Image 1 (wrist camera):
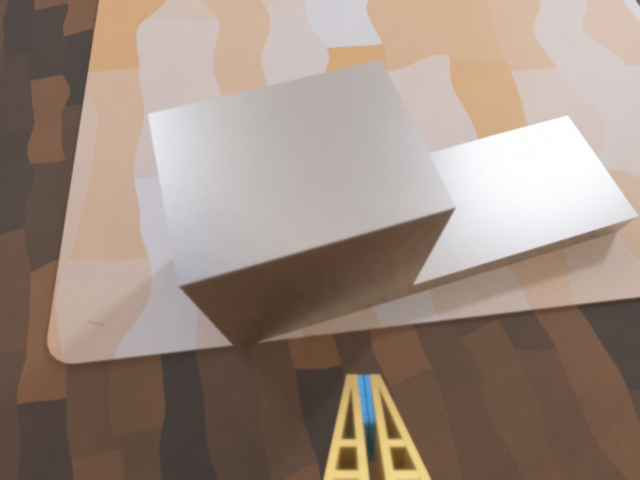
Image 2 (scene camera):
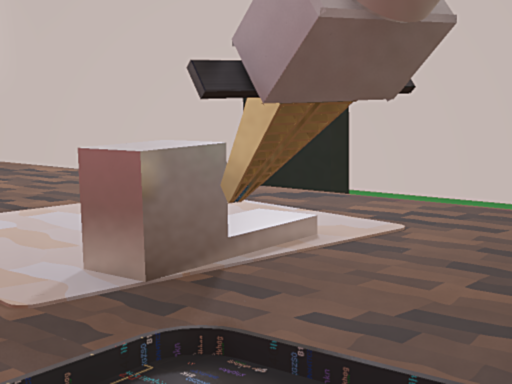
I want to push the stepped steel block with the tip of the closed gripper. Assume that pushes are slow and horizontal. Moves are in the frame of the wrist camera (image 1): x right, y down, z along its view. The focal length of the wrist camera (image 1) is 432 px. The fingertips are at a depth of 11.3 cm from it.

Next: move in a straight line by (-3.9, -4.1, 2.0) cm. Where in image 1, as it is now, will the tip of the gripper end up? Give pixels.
(229, 235)

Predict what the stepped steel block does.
It slides, and turns clockwise by about 20° (seen from above).
